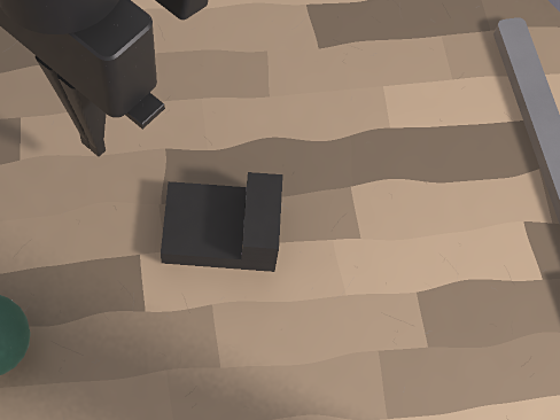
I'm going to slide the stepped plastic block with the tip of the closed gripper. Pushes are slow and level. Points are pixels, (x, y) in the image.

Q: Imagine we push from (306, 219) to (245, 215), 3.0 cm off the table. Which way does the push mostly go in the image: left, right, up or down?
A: left

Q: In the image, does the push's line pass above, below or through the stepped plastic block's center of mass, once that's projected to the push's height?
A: Through it

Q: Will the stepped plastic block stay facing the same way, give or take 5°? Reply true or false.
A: true
